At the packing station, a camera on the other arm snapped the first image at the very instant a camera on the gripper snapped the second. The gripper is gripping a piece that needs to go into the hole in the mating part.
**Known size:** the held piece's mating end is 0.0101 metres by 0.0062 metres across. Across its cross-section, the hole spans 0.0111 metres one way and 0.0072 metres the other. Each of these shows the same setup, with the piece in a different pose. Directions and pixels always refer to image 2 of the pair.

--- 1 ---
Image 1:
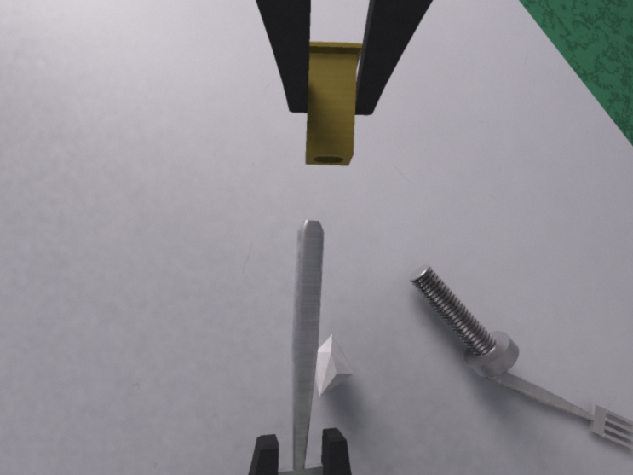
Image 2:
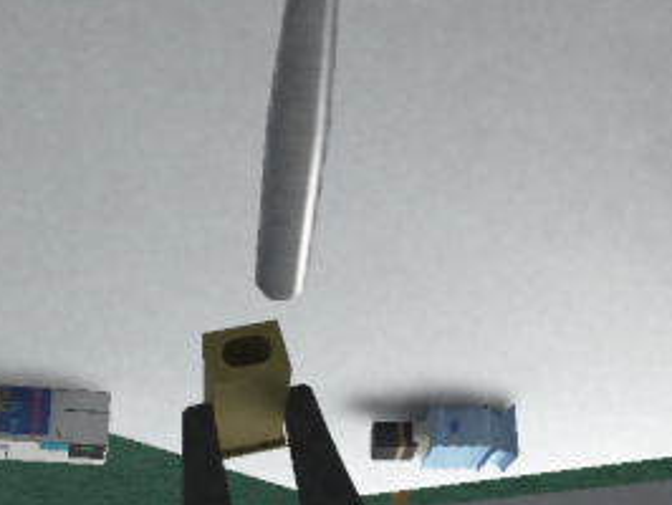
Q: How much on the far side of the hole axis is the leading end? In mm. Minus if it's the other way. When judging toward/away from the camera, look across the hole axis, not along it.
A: 0.7
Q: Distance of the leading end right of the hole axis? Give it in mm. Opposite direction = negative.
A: 5.4
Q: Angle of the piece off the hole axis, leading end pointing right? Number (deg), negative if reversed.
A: 0
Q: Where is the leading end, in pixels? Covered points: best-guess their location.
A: [279, 292]

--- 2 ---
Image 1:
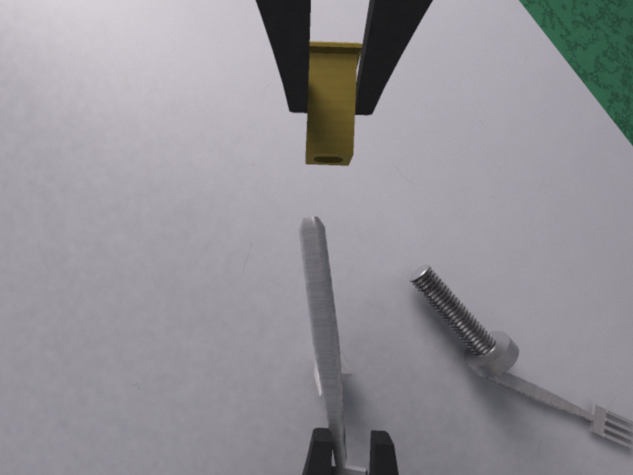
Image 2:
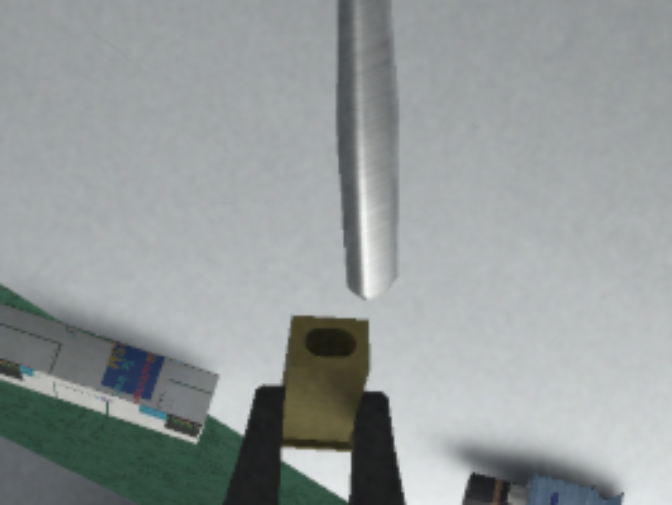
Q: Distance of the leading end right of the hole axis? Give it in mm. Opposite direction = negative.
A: 5.7
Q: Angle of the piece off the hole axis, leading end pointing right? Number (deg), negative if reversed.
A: 10
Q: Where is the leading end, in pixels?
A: [372, 289]

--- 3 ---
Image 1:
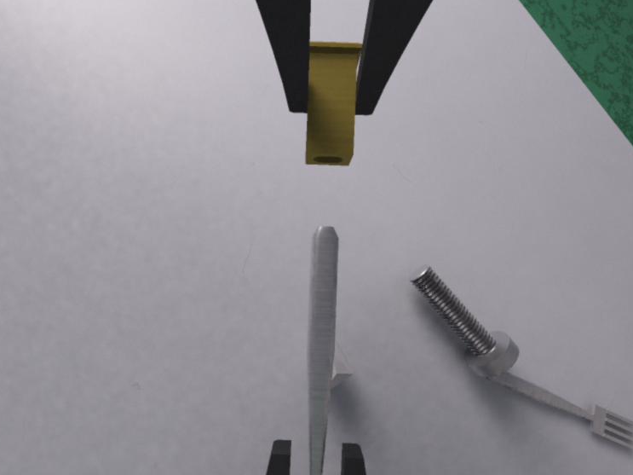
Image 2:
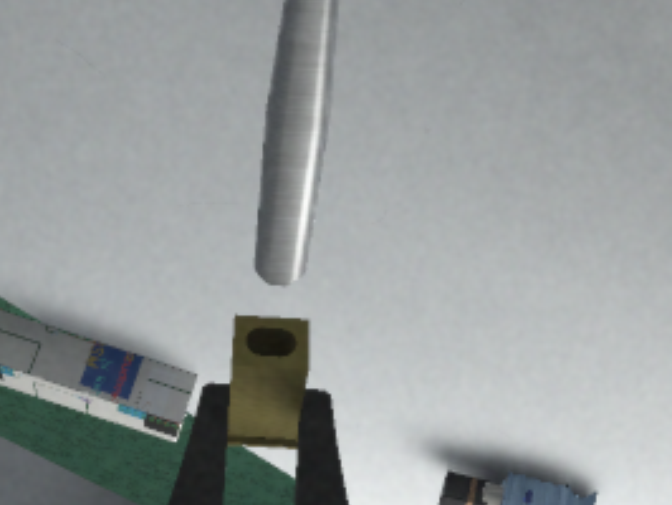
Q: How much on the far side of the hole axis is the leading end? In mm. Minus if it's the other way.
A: 0.0
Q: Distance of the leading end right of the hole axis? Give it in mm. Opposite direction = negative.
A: 0.0
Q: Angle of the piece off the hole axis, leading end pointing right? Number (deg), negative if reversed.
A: 0
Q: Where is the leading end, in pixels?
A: [278, 277]

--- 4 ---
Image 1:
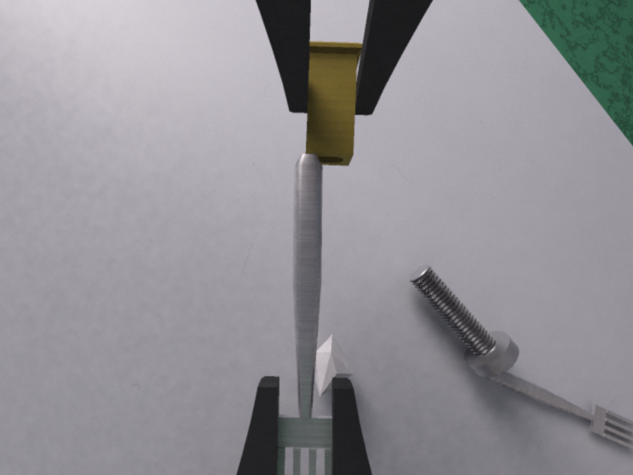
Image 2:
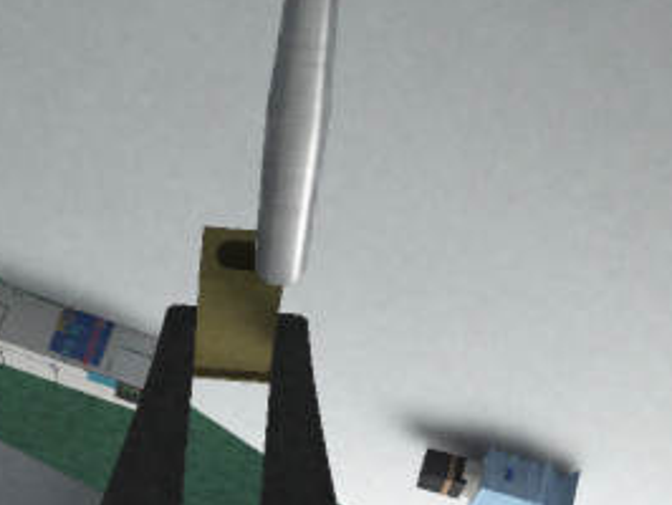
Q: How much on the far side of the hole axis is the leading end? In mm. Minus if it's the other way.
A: -4.5
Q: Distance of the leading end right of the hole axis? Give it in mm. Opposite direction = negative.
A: 7.6
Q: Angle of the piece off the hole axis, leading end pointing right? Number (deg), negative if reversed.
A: 2
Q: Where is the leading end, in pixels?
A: [278, 277]
